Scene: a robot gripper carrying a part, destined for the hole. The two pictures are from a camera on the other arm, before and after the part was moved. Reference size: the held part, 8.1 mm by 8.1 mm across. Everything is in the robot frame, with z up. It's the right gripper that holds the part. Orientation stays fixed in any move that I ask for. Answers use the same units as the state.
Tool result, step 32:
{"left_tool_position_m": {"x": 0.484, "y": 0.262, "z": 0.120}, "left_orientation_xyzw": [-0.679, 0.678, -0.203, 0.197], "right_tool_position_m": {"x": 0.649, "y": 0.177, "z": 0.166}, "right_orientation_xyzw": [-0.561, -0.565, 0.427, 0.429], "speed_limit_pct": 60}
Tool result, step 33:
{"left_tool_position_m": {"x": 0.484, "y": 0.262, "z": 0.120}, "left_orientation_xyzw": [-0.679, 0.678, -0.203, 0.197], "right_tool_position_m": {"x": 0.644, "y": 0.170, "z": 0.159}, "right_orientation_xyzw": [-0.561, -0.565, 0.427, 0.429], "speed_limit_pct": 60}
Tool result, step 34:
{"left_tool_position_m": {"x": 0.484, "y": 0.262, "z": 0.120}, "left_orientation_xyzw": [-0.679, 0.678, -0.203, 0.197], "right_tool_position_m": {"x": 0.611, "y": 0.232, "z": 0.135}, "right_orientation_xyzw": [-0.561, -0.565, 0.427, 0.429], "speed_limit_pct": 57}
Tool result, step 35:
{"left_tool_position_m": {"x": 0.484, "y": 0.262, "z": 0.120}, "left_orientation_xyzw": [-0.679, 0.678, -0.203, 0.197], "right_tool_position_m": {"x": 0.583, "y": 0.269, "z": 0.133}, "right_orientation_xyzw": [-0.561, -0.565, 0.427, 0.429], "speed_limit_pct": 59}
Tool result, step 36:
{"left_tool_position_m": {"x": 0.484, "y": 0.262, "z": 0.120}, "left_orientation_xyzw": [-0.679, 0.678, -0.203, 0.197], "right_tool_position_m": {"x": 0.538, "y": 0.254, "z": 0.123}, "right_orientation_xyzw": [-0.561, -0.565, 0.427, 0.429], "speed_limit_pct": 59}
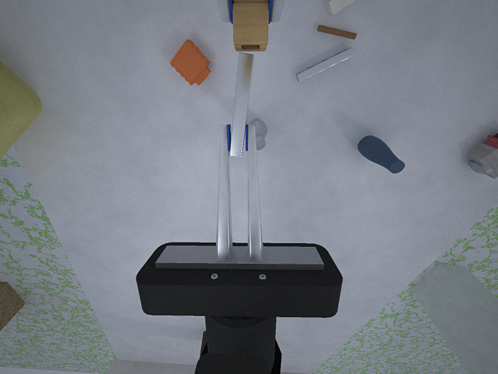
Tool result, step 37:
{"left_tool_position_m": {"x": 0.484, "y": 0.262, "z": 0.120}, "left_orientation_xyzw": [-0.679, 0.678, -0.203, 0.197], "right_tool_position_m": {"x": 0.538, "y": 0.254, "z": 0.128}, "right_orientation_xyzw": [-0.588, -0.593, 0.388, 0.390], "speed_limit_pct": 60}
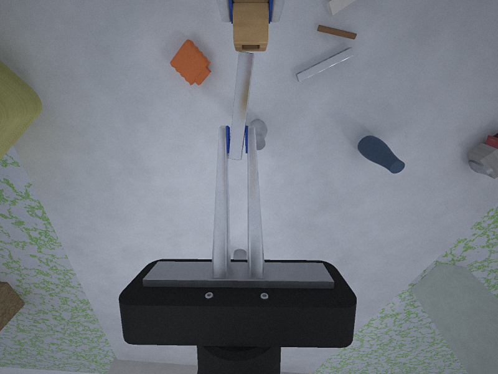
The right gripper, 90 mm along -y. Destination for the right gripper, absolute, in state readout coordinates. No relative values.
{"x": 0.538, "y": 0.164, "z": 0.128}
